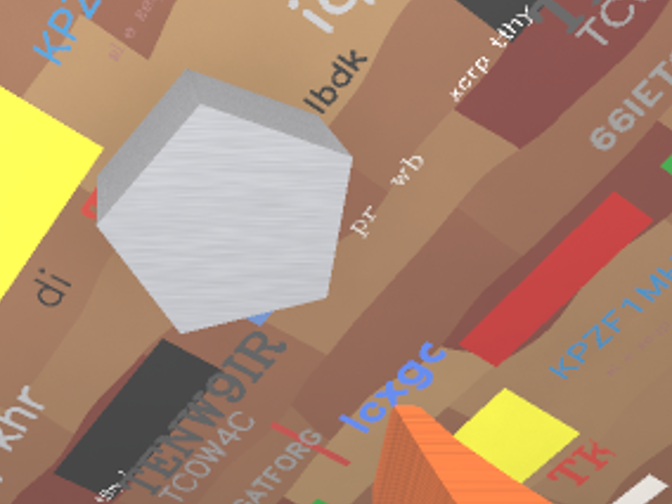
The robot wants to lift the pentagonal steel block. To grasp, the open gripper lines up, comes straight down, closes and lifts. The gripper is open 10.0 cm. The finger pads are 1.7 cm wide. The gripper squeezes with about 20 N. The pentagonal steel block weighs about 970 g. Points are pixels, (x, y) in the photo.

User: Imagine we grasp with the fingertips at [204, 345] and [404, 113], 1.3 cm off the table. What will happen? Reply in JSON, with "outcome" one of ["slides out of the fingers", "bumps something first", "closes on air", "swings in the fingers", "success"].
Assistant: {"outcome": "slides out of the fingers"}
